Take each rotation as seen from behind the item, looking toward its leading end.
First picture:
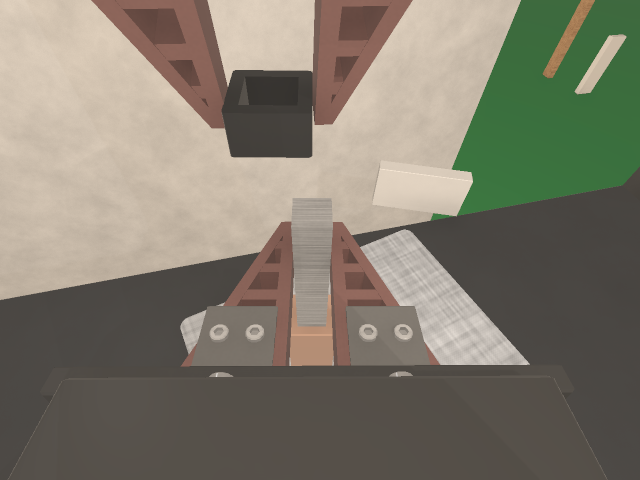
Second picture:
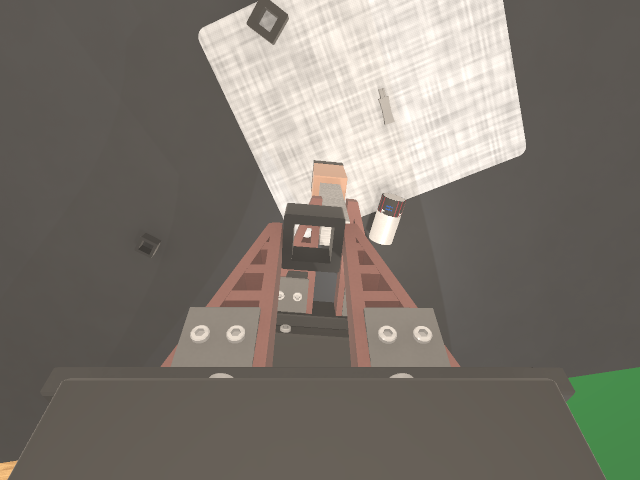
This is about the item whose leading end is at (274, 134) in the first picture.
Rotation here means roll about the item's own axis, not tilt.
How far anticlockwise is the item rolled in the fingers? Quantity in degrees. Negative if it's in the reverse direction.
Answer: -4.4
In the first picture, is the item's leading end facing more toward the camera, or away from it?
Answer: away
